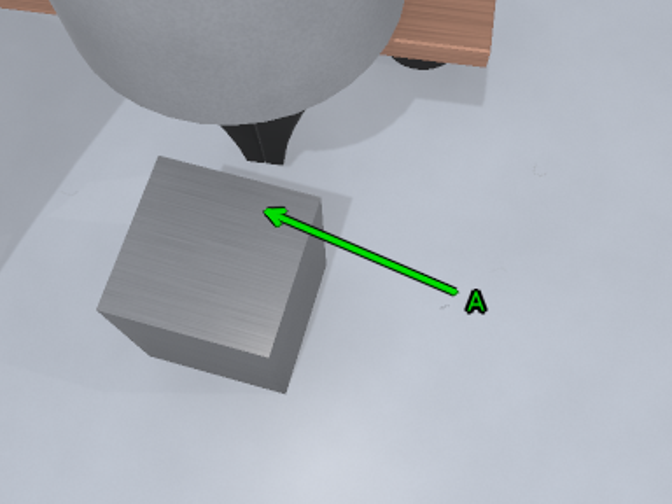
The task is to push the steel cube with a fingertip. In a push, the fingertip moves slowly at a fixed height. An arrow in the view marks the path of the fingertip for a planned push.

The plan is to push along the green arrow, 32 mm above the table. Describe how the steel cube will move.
It slides, and turns counterclockwise by about 35° (seen from above).
